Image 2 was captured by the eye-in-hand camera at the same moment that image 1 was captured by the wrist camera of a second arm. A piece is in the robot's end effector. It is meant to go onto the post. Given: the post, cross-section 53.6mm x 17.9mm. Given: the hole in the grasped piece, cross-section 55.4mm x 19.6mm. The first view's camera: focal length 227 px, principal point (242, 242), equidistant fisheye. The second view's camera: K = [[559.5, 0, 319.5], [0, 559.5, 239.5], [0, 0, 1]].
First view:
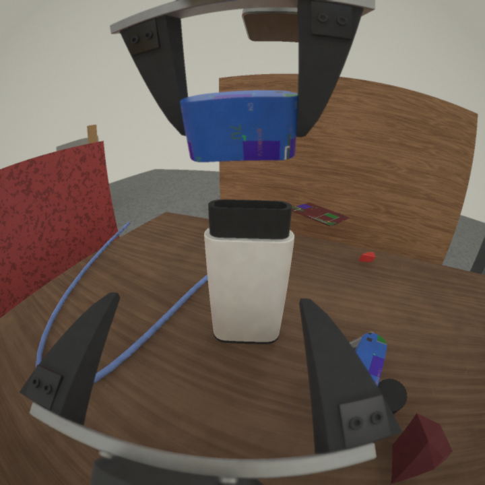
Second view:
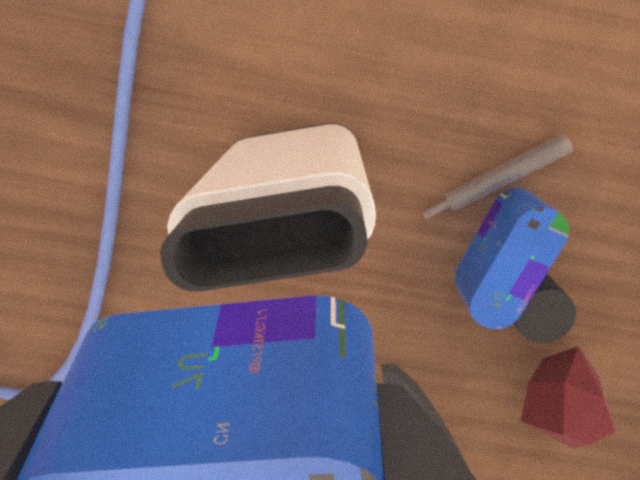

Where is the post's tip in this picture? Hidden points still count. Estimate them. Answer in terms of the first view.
(250, 204)

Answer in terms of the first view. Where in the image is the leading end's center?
(242, 152)

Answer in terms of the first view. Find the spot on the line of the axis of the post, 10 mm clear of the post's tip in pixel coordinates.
(250, 188)

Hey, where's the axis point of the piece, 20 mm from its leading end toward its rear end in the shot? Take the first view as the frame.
(239, 118)

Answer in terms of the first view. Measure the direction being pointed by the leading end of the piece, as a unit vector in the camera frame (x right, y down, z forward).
[0.06, 0.70, 0.72]

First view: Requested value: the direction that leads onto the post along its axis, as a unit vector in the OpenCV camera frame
[-0.01, 0.88, 0.47]

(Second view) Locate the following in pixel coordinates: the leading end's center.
(227, 344)

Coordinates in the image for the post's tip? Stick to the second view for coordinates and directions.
(263, 249)

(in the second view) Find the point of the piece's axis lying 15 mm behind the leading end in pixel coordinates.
(215, 406)

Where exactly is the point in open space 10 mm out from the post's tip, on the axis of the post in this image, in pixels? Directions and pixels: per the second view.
(258, 263)

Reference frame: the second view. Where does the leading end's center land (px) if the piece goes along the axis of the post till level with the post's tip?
(249, 279)

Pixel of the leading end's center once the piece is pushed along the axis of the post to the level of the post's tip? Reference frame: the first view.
(241, 207)

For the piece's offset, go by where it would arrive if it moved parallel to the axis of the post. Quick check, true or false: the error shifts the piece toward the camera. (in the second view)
False

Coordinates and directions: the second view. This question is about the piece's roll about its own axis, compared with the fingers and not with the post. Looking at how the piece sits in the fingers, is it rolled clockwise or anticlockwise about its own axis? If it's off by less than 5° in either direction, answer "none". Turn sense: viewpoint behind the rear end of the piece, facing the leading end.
Anticlockwise

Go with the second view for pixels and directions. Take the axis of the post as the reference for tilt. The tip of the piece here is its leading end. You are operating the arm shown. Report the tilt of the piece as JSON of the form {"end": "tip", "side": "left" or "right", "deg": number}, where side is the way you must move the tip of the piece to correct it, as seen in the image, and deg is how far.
{"end": "tip", "side": "right", "deg": 5.7}

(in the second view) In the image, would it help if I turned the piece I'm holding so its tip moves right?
Yes

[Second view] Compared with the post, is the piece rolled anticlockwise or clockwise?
Clockwise

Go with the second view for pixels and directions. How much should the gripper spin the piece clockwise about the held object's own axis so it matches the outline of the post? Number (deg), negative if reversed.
-1.6

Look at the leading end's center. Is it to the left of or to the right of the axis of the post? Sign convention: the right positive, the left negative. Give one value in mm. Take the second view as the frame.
-0.8

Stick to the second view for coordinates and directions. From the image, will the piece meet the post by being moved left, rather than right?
No

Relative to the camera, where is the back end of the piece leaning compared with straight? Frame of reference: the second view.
Away from the camera
